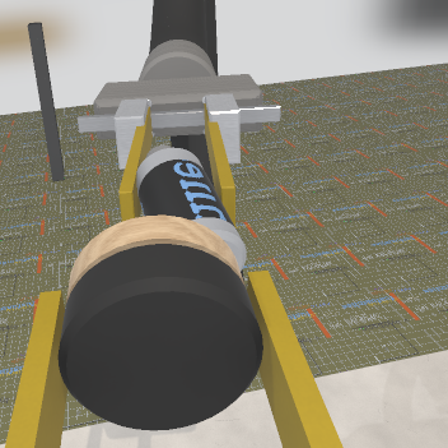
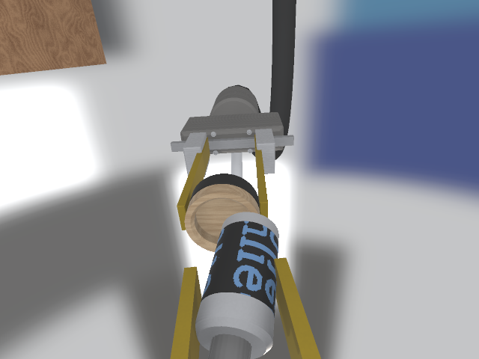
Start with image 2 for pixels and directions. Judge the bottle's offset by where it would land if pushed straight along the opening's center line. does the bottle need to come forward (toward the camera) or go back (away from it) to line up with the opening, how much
back, 15 mm
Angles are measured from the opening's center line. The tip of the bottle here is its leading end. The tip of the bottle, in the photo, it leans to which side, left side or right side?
right
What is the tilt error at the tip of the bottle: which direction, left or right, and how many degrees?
Right, 7°
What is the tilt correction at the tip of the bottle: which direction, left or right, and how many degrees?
Left, 7°
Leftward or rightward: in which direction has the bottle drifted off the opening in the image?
Rightward
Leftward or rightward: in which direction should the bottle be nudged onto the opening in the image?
Leftward
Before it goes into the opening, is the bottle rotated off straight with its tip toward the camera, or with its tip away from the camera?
It's rotated with its tip toward the camera.
